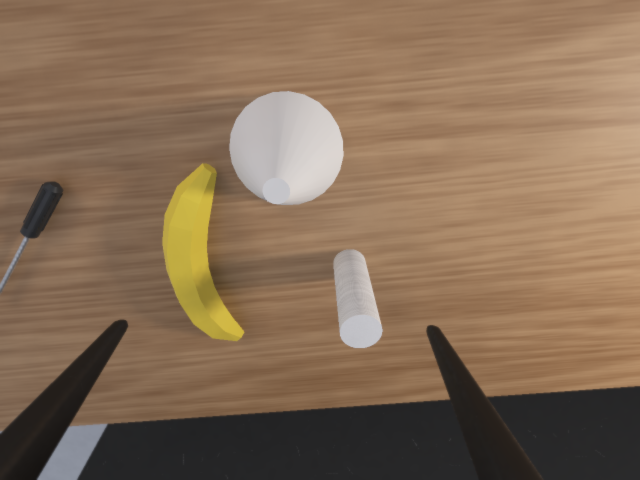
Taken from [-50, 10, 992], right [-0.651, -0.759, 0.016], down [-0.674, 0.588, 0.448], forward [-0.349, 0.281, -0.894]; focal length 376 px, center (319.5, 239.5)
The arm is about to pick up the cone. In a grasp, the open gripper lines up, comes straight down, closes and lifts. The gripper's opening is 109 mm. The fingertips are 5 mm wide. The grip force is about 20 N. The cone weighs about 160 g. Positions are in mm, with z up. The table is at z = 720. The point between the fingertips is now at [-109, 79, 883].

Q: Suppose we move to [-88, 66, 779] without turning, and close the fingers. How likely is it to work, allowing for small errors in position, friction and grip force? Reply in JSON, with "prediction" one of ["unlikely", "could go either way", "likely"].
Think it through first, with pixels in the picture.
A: Open fingertips: [191, 174] and [377, 180]
Their height above the table: 59 mm
Way in: clear.
The fingers overlap it by 27 mm from their tips.
Width at the pads: 35 mm
Once gripped, the pads press on it about 20° from head-on.
Weight: about 160 g
Center of mass: [284, 161], 1 mm horizontally from the middle of where it's gripped
The pads can hold that.
Answer: {"prediction": "likely"}

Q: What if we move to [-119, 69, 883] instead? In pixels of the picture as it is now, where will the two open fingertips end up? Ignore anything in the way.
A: [166, 324] and [462, 330]

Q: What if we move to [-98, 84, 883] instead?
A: [93, 314] and [397, 319]
